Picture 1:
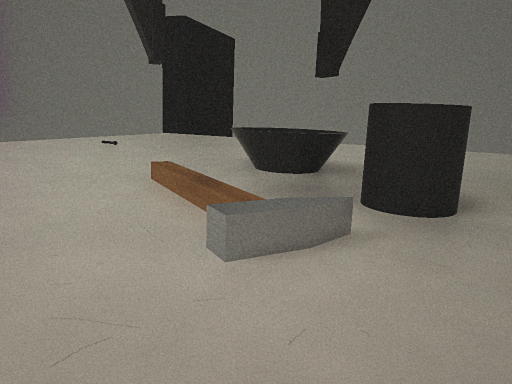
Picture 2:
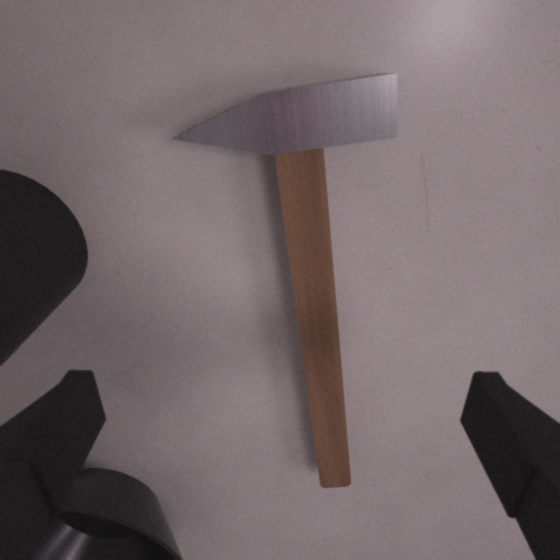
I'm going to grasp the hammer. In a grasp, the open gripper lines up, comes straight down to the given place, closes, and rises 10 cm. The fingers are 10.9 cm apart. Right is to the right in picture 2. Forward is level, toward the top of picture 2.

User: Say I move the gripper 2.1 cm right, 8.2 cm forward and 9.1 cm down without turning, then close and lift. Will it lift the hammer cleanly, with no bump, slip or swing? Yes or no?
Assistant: No

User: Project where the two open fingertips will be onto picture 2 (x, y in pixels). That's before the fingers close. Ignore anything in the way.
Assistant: (199, 81) and (469, 81)

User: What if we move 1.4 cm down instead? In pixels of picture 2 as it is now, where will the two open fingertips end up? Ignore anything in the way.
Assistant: (118, 364) and (448, 366)

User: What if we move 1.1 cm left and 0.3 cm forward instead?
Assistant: (62, 388) and (430, 390)

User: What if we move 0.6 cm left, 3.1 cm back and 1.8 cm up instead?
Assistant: (77, 515) and (446, 517)
